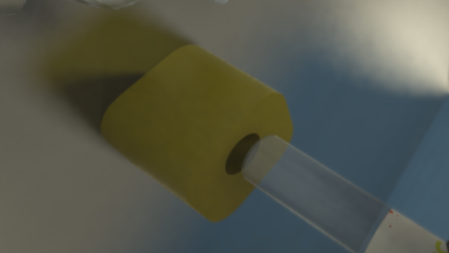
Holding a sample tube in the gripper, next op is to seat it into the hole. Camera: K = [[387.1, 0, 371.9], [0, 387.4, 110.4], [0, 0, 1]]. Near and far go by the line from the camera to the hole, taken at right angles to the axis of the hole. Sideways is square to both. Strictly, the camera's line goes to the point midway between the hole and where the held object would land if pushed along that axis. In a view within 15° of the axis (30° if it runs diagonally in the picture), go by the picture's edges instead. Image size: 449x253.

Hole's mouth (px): [243, 154]
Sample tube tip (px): [258, 155]
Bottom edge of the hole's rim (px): [228, 174]
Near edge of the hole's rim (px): [233, 147]
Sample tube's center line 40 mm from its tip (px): [397, 246]
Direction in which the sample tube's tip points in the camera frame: [-0.84, -0.47, 0.26]
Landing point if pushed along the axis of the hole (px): [224, 132]
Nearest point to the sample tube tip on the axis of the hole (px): [274, 174]
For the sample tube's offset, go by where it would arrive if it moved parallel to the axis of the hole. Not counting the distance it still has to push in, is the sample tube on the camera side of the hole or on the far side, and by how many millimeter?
On the camera side, 15.3 mm.
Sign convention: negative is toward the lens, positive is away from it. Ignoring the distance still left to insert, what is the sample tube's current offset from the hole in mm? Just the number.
-15.3
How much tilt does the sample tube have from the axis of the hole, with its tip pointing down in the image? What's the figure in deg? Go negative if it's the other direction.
0
